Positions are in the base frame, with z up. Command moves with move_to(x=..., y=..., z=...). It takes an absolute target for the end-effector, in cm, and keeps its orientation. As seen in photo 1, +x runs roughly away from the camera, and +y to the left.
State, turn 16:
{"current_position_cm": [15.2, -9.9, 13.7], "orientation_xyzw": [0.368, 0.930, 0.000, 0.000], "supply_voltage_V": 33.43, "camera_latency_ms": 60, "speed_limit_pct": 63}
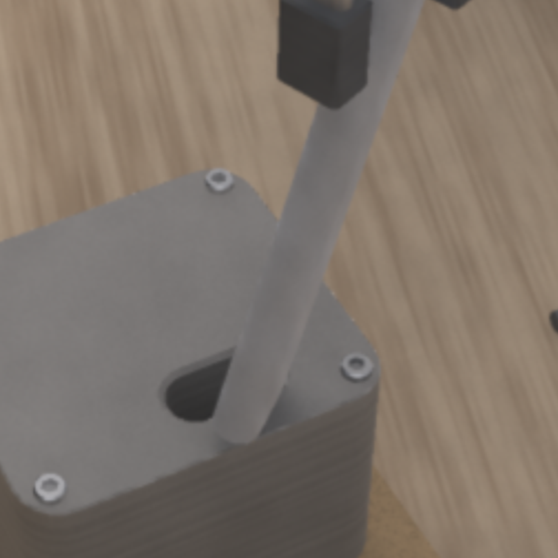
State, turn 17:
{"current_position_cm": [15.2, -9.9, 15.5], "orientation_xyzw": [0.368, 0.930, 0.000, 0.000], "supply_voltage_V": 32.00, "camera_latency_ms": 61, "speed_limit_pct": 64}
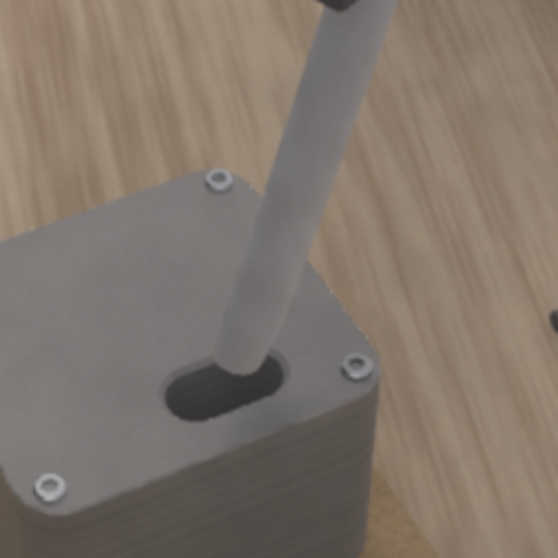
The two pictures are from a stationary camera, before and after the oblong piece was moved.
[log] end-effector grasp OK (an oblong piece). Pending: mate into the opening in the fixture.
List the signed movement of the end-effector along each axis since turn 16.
[0.0, 0.0, 1.8]
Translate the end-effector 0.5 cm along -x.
move_to(x=14.7, y=-9.9, z=15.5)
